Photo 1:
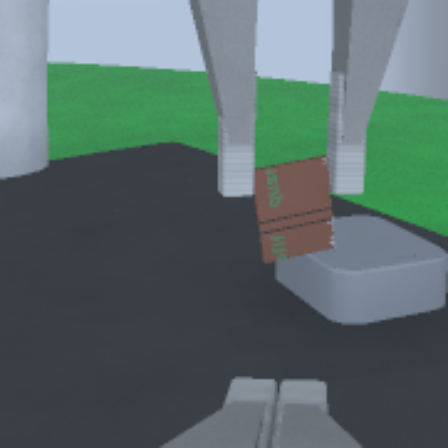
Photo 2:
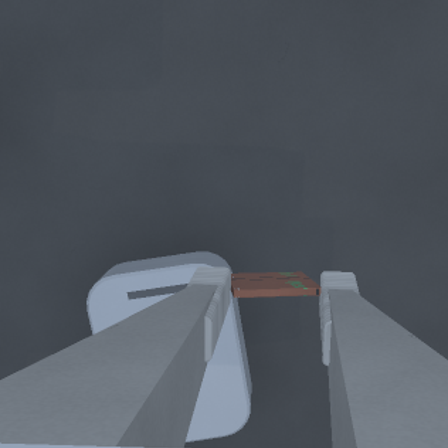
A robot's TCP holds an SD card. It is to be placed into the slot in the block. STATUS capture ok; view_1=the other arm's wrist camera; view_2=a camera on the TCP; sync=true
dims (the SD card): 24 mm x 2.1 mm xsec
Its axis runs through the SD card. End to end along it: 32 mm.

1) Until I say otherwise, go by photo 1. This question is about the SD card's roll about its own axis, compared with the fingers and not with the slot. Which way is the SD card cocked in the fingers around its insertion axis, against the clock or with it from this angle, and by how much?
Against the clock, 2°
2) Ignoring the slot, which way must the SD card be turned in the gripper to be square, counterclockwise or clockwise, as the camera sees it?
It must be turned clockwise in the gripper.
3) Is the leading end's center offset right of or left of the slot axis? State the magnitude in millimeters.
28.7 mm left
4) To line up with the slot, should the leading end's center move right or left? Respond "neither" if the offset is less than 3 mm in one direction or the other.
Right
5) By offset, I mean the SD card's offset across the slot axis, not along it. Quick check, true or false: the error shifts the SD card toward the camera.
True
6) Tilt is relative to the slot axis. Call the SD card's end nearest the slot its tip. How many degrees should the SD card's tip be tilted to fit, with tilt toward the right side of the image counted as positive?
-5°
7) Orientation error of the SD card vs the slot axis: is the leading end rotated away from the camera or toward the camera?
Away
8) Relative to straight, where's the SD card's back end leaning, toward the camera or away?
It's leaning toward the camera.
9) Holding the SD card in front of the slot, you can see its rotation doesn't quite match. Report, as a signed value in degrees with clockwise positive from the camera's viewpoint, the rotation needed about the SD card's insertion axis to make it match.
-9 degrees
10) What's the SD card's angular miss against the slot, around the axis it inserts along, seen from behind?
9 degrees clockwise
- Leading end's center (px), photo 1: (299, 254)
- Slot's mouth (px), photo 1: (384, 259)
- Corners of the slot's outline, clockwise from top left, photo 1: (351, 263), (412, 254), (416, 256), (355, 265)
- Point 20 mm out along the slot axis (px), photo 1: (386, 204)
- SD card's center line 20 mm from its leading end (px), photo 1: (293, 198)
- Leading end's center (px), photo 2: (264, 275)
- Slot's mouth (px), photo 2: (164, 290)
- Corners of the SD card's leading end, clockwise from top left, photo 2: (226, 273), (301, 271), (301, 278), (226, 280)
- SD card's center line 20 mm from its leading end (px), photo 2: (272, 285)
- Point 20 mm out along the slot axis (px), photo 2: (154, 309)
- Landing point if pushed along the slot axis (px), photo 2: (264, 270)
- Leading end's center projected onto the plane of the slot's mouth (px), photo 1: (299, 275)
